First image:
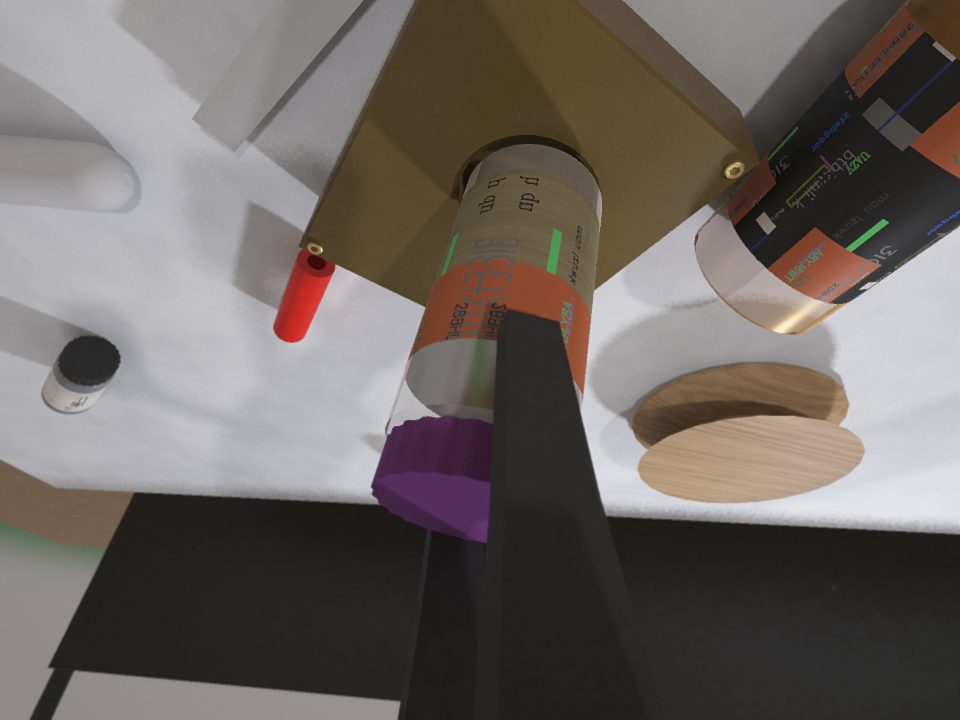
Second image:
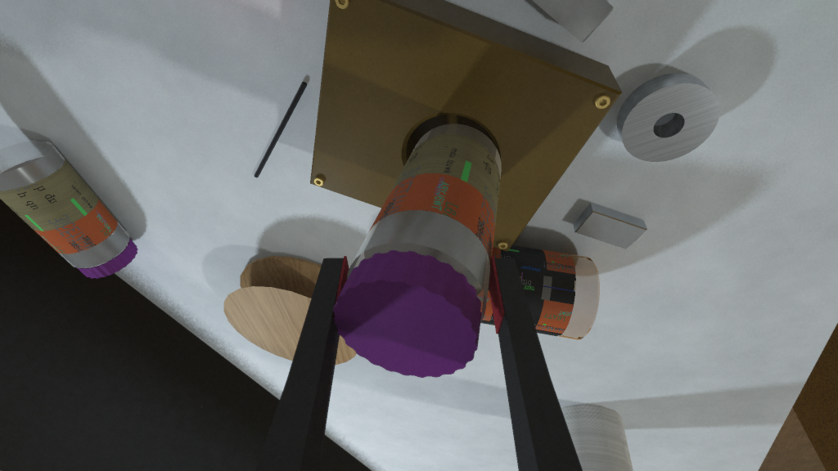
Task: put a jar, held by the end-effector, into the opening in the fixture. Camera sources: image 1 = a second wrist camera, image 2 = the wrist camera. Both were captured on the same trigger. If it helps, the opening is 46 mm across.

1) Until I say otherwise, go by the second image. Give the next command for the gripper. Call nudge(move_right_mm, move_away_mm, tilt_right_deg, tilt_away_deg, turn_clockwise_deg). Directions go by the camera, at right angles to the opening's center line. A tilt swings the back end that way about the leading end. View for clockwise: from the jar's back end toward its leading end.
nudge(-3.5, -1.4, 3, 5, 0)
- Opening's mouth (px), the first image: (525, 204)
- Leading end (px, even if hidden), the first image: (533, 202)
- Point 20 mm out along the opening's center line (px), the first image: (522, 244)
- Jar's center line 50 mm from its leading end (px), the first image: (508, 318)
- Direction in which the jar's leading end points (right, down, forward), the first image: [0.19, -0.81, 0.55]
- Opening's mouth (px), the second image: (450, 159)
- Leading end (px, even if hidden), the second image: (455, 165)
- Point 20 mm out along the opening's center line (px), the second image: (445, 182)
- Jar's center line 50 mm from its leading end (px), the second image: (437, 223)
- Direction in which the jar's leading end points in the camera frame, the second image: [0.22, -0.60, 0.77]
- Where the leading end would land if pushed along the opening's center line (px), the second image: (456, 163)
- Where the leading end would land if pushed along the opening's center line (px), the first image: (533, 198)

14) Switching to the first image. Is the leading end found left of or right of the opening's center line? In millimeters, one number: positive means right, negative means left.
2.7

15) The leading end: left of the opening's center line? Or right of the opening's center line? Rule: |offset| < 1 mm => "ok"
Right
